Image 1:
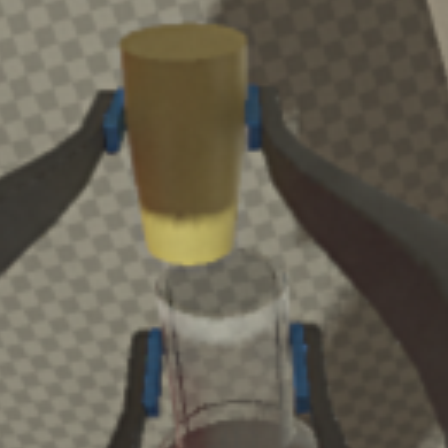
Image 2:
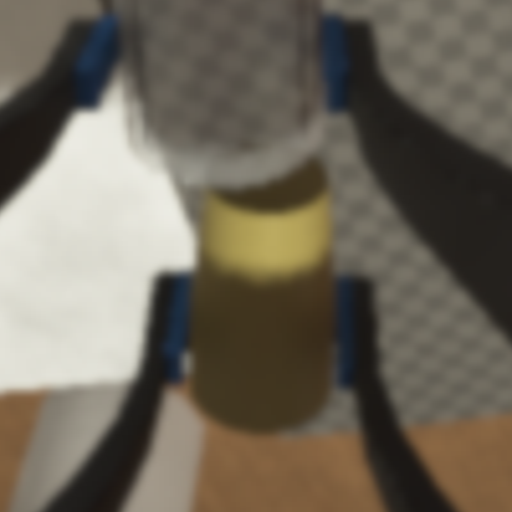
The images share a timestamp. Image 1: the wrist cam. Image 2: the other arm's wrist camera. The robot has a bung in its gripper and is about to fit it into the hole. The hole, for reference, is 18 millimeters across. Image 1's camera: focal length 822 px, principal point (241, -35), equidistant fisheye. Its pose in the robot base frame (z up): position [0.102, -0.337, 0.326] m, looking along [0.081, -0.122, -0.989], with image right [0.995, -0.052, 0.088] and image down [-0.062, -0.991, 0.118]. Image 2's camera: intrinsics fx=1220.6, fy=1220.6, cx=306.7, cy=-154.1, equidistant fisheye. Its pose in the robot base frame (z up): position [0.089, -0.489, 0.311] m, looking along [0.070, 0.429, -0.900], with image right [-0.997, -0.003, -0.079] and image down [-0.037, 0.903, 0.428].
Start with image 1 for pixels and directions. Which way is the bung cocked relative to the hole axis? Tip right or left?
Left
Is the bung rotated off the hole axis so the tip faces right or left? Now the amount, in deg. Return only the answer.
3° left
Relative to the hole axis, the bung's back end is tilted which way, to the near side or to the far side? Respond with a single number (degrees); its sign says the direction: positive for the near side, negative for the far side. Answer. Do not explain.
0
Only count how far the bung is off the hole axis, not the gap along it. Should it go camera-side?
Yes.
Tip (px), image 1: (190, 241)
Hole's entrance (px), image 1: (221, 280)
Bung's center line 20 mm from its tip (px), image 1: (186, 128)
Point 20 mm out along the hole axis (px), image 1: (212, 173)
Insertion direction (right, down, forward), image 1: [0.06, 0.98, 0.21]
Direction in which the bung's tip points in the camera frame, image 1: [0.01, 0.98, 0.20]
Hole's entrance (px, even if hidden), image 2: (224, 132)
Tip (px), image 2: (267, 177)
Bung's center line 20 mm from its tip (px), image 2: (262, 304)
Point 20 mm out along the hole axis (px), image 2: (231, 269)
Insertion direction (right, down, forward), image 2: [-0.01, -0.94, -0.35]
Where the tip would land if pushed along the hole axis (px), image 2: (265, 125)
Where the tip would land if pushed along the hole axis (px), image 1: (194, 277)
